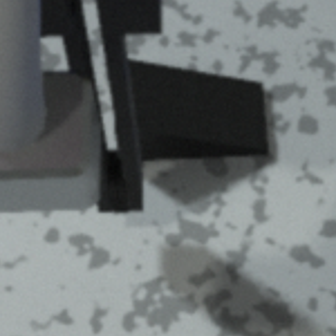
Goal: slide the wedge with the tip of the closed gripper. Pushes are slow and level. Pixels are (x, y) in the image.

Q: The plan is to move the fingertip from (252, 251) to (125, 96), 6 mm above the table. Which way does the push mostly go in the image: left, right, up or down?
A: up

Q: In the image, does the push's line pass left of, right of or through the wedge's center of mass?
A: Left of it

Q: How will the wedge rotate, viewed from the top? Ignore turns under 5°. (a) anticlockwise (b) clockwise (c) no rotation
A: b
